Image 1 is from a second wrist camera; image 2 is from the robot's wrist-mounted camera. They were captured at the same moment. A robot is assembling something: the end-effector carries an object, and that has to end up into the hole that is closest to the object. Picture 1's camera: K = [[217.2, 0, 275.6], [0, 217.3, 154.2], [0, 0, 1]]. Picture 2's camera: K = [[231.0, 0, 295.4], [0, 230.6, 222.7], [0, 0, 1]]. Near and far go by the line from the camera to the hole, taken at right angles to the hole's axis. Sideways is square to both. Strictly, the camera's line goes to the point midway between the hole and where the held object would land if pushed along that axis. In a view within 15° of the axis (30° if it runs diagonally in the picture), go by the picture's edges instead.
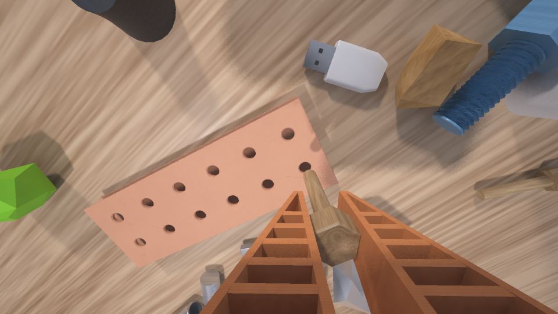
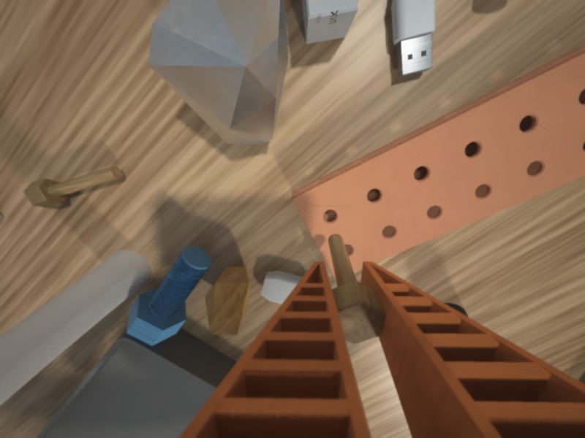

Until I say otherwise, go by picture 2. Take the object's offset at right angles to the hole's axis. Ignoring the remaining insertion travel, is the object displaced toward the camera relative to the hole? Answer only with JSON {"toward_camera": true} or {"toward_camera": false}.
{"toward_camera": false}
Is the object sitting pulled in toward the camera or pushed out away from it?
Pushed out away from the camera, 4.0 mm.
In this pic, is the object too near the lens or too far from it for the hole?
Too far
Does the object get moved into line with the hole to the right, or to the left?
right
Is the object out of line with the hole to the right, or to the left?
left
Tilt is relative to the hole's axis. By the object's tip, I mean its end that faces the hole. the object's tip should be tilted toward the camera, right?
no
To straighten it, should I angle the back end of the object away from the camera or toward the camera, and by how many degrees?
Toward the camera, 2 degrees
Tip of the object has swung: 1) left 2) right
2
